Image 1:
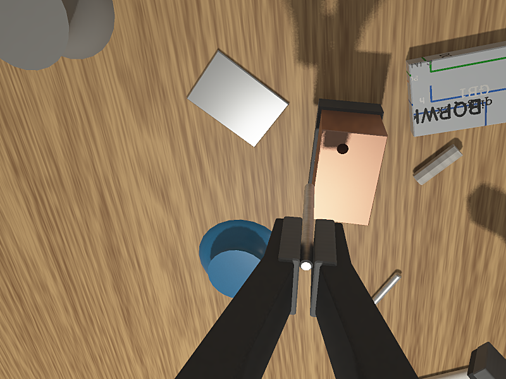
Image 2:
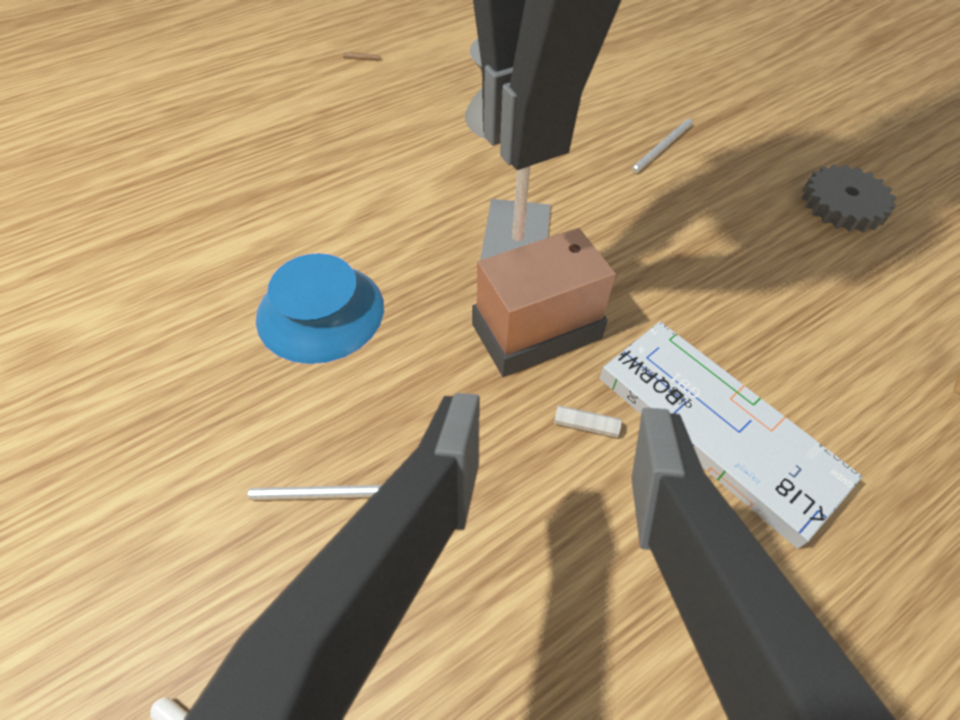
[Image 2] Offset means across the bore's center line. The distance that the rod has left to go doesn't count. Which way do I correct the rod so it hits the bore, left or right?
right
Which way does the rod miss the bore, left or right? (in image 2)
left
